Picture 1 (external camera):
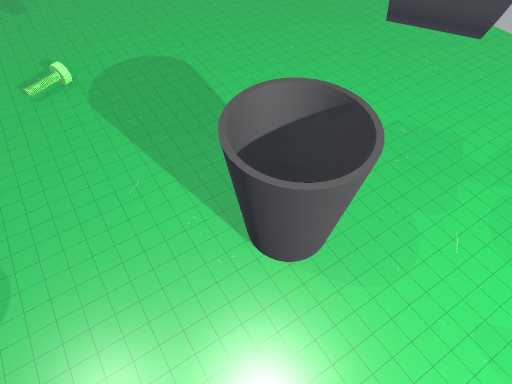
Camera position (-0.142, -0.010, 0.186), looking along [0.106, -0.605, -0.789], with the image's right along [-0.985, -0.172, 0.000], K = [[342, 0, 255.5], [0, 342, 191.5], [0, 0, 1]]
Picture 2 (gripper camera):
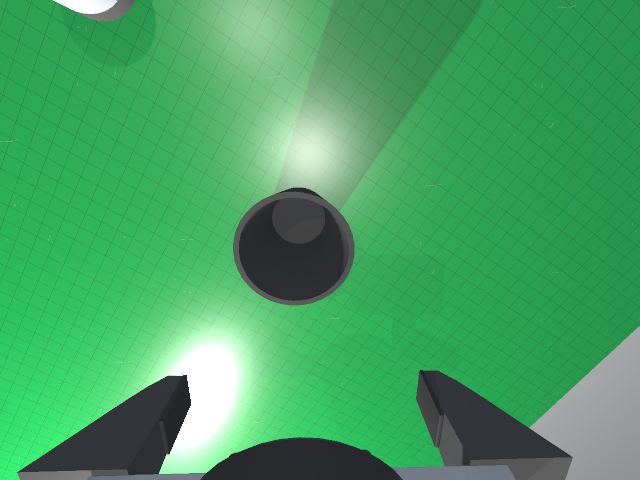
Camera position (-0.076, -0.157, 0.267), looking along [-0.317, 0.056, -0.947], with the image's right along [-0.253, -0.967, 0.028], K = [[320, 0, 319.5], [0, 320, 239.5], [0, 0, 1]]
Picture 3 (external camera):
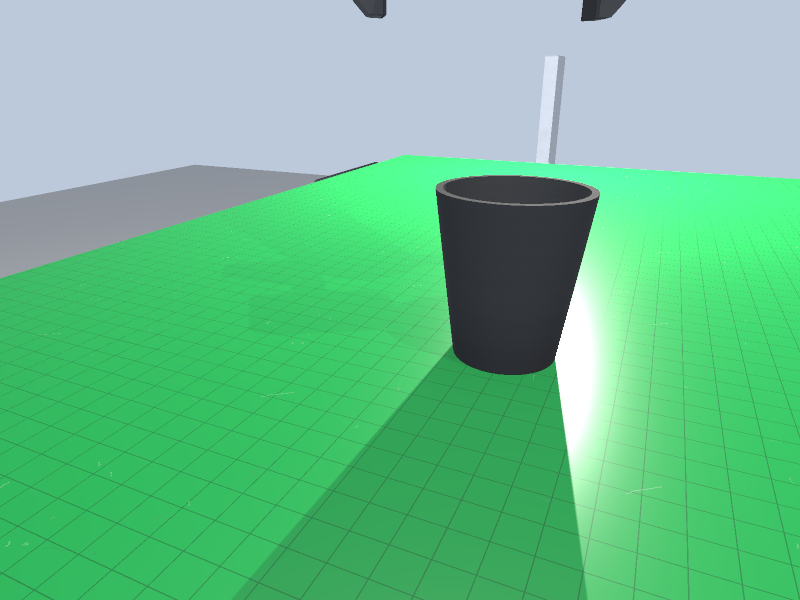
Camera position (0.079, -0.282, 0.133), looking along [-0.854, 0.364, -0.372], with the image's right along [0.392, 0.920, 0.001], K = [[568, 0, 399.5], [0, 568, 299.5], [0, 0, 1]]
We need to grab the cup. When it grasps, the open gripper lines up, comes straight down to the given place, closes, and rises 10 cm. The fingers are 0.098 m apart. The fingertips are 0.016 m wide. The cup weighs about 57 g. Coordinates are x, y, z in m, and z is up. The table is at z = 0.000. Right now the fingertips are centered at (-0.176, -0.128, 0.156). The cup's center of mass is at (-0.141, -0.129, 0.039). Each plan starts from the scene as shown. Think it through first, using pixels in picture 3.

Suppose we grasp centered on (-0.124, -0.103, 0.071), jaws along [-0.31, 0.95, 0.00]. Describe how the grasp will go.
Open fingertips: (517, 237) and (636, 203)
Their height above the table: 0.071 m
Way in: a finger hits the cup at (502, 204).
Answer: A finger hits the cup on the way in.

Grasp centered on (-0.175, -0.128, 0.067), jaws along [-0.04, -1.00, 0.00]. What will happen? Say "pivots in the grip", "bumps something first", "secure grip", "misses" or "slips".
Open fingertips: (390, 216) and (557, 202)
Their height above the table: 0.067 m
Way in: clear.
The fingers overlap it by 0.017 m from their tips.
They meet a corner or a slope.
That's too steep for friction to hold.
Answer: slips

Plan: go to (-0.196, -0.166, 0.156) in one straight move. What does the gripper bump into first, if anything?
Path of the gripper's tip: (488, 18) to (395, 19)
Height above the table: 0.156 m to 0.156 m
Nothing is in the way.
Answer: Nothing

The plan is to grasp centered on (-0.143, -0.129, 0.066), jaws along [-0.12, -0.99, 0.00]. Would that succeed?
Open fingertips: (413, 231) and (600, 217)
Their height above the table: 0.066 m
Way in: clear.
The fingers overlap it by 0.017 m from their tips.
Width at the pads: 0.072 m
Once gripped, the pads press on it head-on.
Weight: about 57 g
Center of mass: (509, 278), 0.003 m horizontally from the middle of where it's gripped
The pads can hold that.
Answer: Yes

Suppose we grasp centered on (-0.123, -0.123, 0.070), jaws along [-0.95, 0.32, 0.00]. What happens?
Open fingertips: (519, 201) and (590, 257)
Their height above the table: 0.070 m
Way in: a finger hits the cup at (507, 175).
Answer: A finger hits the cup on the way in.

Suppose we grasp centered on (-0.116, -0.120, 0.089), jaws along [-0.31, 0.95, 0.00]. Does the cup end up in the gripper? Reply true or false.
Open fingertips: (494, 198) and (627, 170)
Their height above the table: 0.089 m
Way in: clear.
Between the pads: nothing. They close 0.006 m short of it.
Answer: false
